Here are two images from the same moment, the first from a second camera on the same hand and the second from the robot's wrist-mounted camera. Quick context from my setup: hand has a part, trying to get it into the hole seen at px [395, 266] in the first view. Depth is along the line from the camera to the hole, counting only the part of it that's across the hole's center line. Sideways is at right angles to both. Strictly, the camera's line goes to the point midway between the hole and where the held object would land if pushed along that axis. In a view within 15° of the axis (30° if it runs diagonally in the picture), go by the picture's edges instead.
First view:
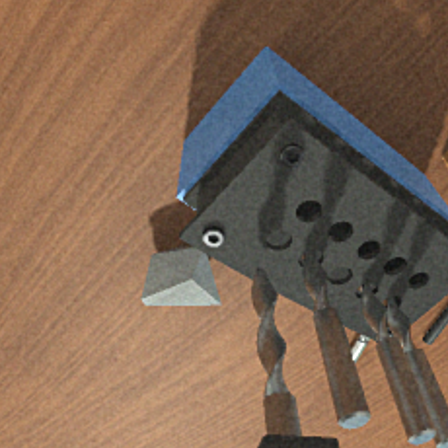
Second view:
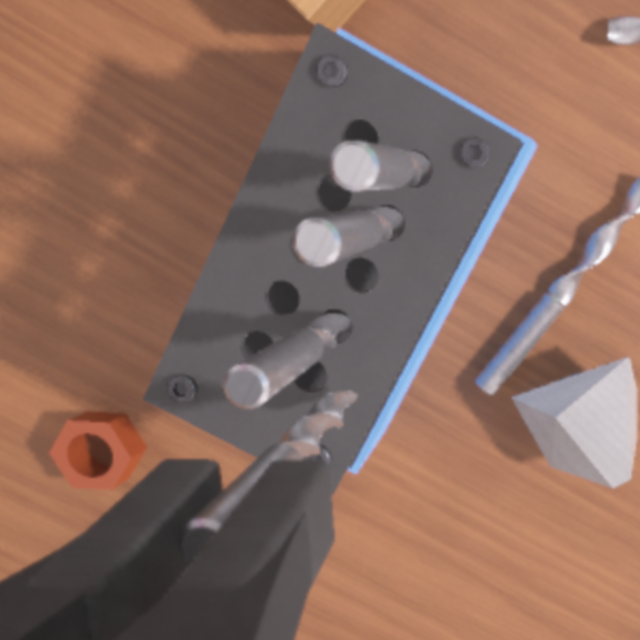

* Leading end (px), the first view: [262, 276]
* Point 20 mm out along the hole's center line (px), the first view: [422, 323]
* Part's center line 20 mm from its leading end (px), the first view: [271, 344]
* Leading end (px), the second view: [342, 400]
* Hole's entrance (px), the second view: [333, 193]
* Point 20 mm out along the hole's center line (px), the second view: [298, 195]
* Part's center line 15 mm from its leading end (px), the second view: [318, 425]
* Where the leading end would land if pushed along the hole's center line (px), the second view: [349, 393]
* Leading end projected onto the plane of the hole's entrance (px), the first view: [260, 261]
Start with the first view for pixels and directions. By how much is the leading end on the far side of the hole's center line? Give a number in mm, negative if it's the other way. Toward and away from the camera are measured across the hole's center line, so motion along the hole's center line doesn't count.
-15
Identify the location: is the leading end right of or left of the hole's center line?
Left
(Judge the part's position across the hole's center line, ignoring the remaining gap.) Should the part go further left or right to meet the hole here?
right
